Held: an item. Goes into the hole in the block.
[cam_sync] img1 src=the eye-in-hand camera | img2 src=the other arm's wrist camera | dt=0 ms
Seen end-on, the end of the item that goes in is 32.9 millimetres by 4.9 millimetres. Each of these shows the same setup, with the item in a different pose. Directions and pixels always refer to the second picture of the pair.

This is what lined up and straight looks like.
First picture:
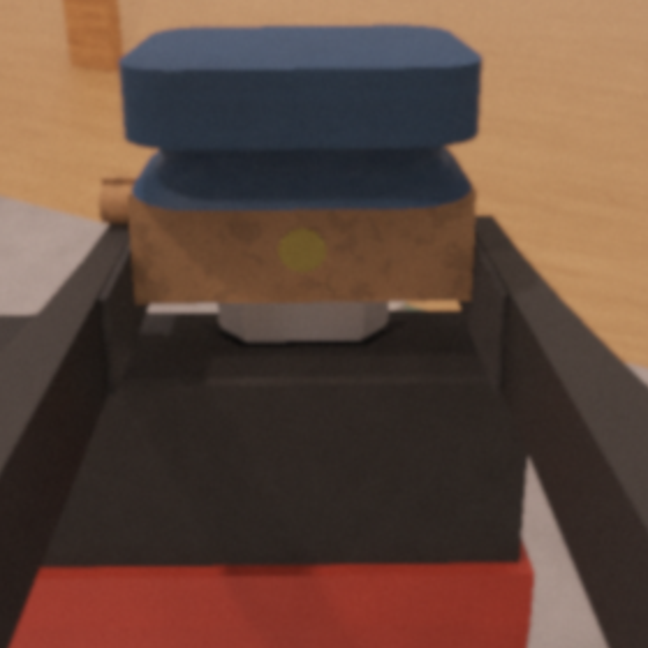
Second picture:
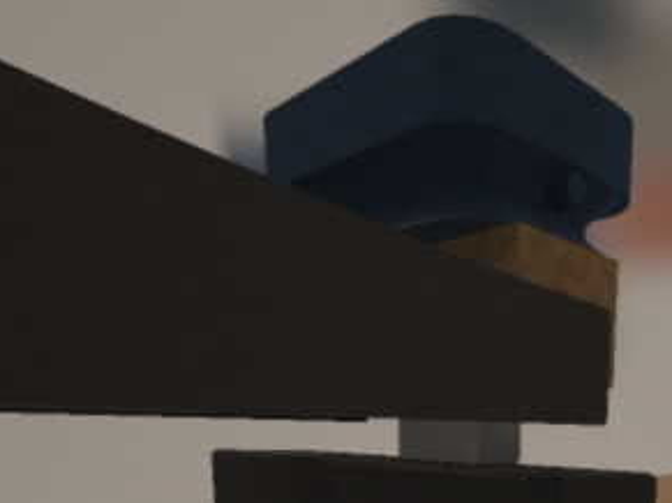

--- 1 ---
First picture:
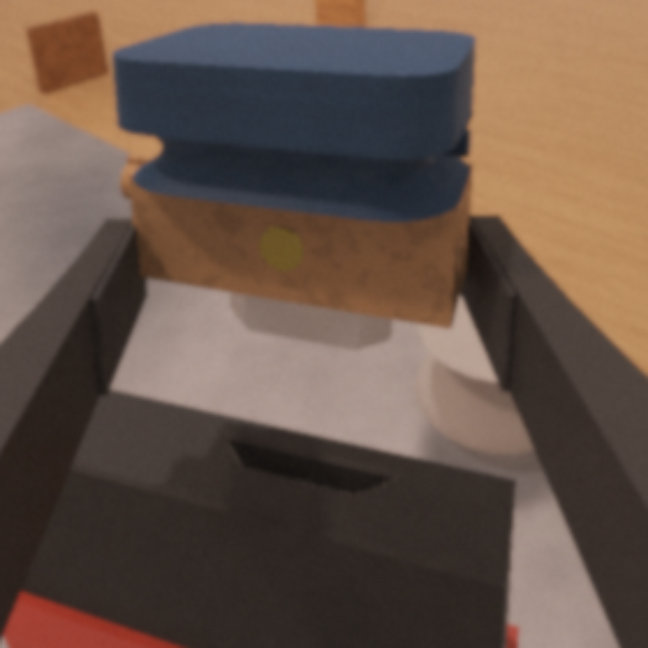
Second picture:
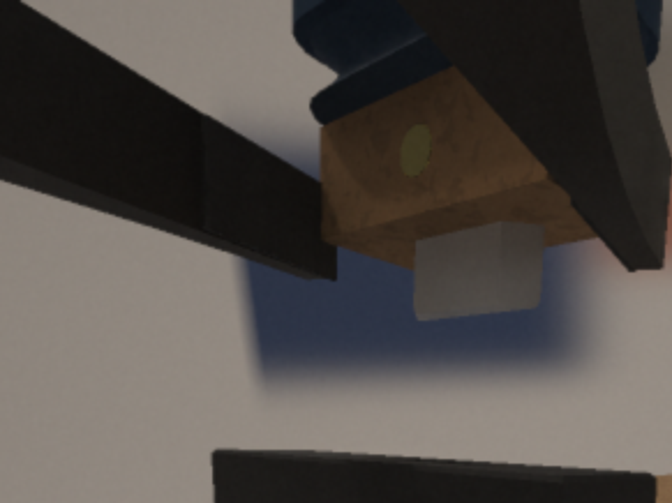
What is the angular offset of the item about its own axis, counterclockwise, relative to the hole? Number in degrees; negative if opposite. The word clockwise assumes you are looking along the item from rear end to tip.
1
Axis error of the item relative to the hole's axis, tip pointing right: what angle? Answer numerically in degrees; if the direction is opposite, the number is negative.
-2
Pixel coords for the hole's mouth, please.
(446, 461)

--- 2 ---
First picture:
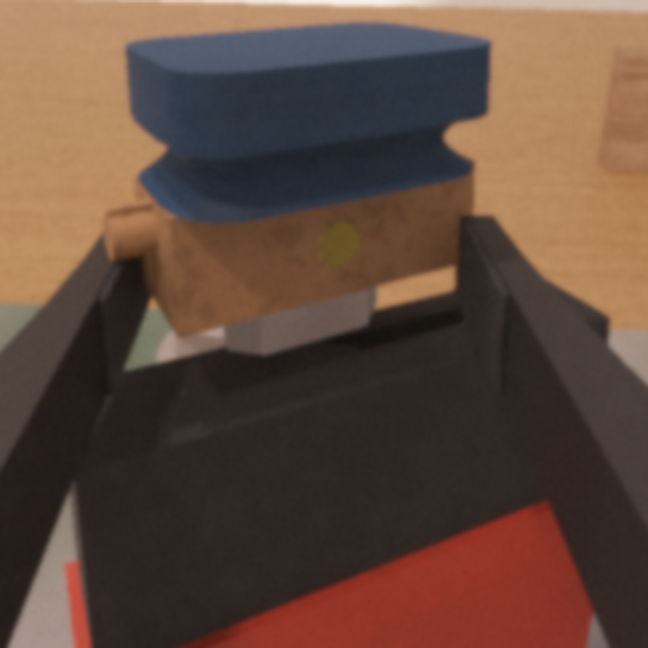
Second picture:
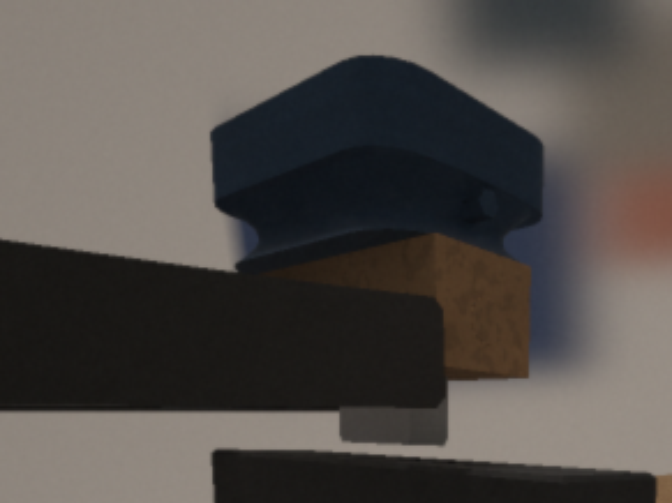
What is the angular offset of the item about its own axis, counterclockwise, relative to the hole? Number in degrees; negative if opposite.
3
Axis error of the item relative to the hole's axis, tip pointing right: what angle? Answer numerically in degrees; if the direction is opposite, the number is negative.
0
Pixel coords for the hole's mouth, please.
(446, 461)

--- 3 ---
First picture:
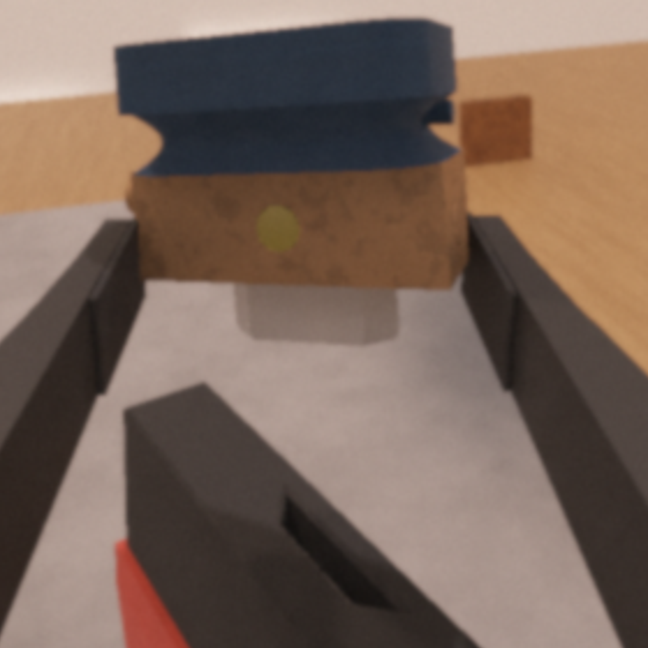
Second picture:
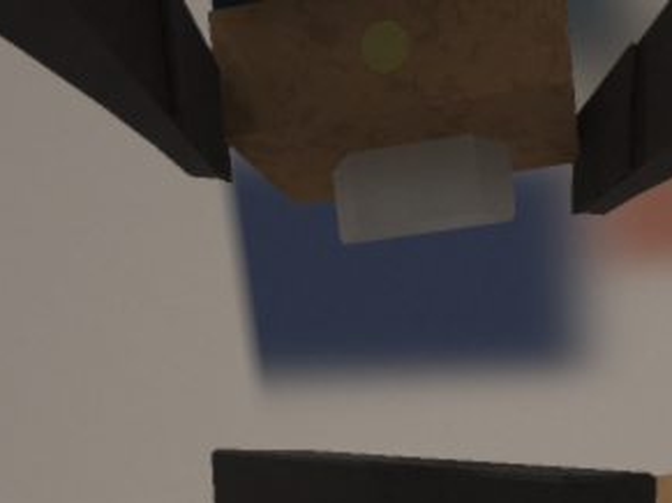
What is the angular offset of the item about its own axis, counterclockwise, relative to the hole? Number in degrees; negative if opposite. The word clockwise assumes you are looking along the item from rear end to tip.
34
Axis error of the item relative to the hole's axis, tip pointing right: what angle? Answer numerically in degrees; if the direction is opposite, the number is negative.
6
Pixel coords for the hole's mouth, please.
(446, 461)

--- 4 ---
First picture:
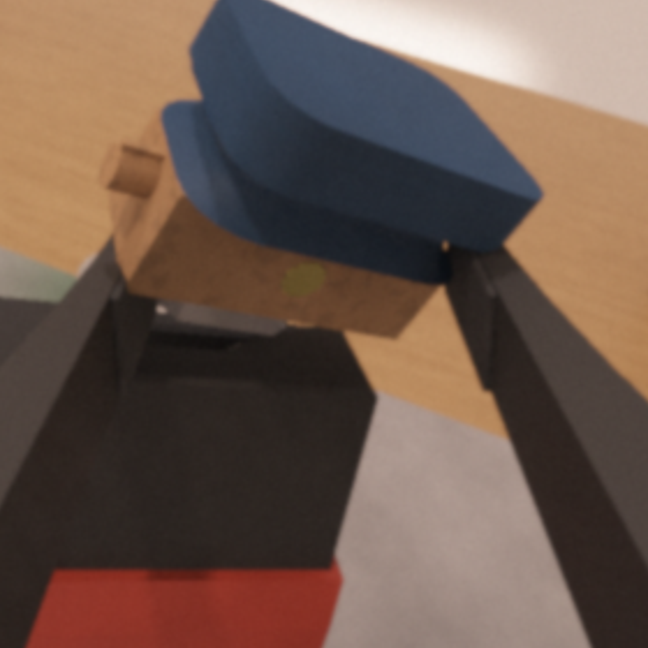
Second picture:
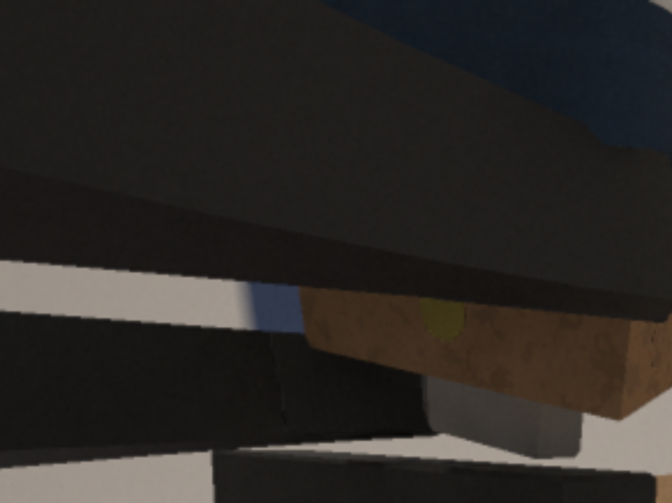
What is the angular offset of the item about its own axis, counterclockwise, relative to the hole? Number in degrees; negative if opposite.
12
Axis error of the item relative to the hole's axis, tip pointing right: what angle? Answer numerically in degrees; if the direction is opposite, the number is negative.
1
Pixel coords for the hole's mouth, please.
(446, 461)
